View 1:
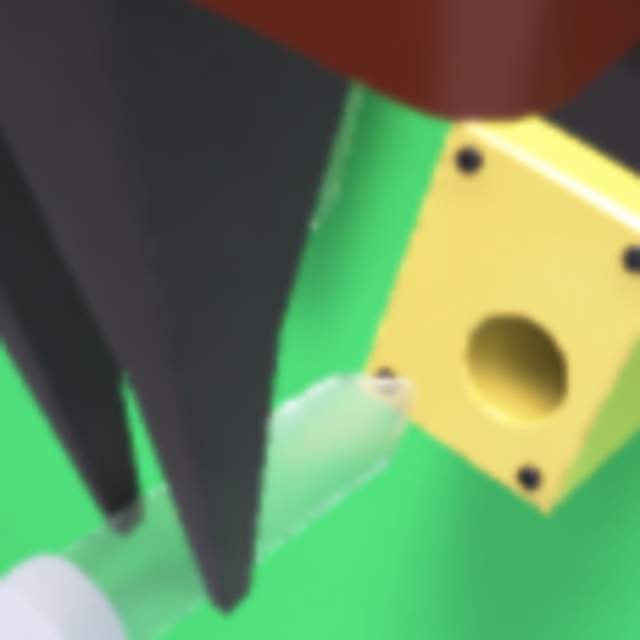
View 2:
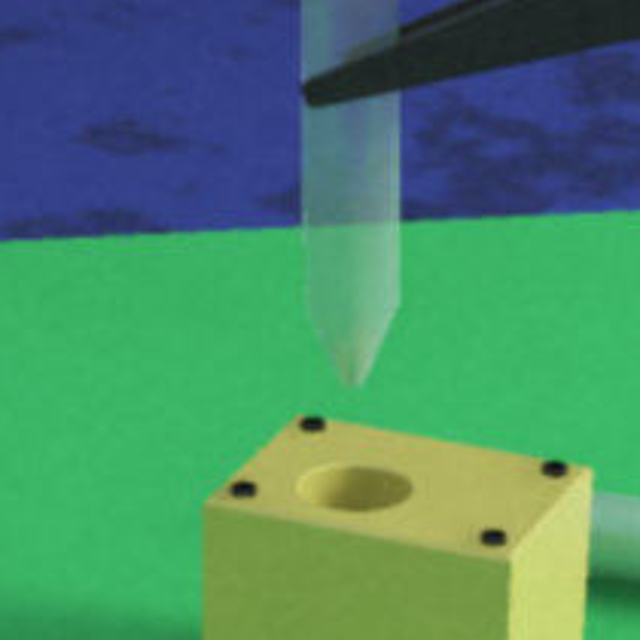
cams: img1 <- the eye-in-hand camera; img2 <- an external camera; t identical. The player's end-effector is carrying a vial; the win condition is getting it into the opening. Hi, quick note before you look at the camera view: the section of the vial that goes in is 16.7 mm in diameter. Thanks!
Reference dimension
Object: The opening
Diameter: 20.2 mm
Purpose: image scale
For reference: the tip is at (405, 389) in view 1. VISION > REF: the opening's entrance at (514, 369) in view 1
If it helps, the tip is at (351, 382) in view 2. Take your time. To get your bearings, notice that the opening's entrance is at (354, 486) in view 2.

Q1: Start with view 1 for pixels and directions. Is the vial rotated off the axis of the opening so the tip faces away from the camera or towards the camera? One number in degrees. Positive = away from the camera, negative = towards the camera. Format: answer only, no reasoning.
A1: -2.1

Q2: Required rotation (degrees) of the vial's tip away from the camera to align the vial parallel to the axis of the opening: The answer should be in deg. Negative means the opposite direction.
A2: 2.1
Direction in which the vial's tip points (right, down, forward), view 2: [0.01, 0.88, 0.48]

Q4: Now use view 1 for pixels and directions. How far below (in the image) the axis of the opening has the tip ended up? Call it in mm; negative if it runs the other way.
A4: -7.6

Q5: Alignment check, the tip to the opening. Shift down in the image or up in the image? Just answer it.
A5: Down
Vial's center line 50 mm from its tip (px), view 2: (350, 115)
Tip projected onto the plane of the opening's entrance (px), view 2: (349, 457)
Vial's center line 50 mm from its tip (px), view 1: (211, 522)
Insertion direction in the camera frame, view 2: [-0.02, 0.87, 0.50]
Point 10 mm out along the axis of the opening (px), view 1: (486, 389)

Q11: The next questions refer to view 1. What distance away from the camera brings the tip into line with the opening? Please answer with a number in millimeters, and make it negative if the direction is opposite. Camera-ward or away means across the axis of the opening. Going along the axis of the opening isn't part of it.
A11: -10.4
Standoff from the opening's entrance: 14.9 mm
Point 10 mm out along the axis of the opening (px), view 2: (356, 435)
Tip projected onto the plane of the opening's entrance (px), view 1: (450, 360)

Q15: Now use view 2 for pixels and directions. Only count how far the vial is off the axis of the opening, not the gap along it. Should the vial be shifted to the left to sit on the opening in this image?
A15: No
